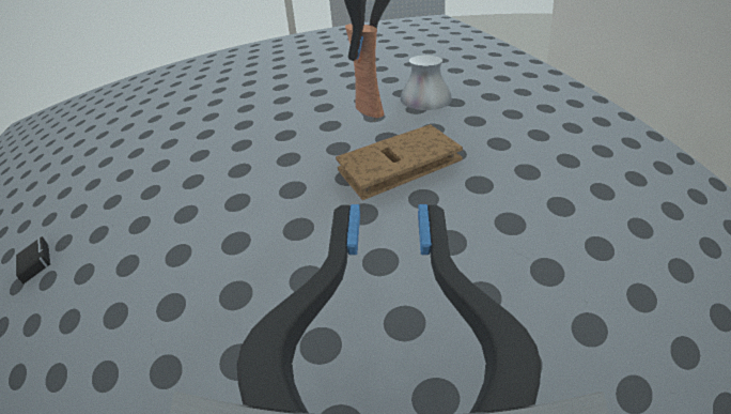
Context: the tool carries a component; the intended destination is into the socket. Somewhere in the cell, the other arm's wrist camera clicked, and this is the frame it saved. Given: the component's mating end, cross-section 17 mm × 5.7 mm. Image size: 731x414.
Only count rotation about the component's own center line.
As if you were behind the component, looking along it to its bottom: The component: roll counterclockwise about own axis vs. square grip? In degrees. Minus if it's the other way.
-29
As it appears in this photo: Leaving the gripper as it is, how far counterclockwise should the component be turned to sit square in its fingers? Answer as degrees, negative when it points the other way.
29
